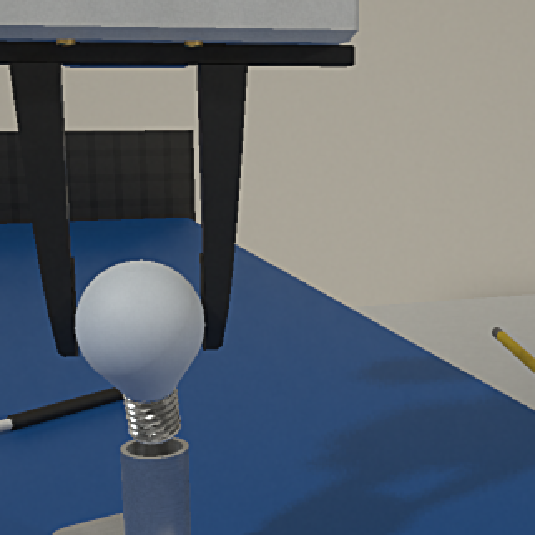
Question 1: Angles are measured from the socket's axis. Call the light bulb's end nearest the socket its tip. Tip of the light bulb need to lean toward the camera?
Yes

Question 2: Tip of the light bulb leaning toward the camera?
No

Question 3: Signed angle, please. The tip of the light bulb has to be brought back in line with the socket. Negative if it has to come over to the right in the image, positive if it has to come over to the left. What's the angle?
5°

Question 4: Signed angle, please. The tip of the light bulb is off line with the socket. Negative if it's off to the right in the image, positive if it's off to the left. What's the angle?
-5°
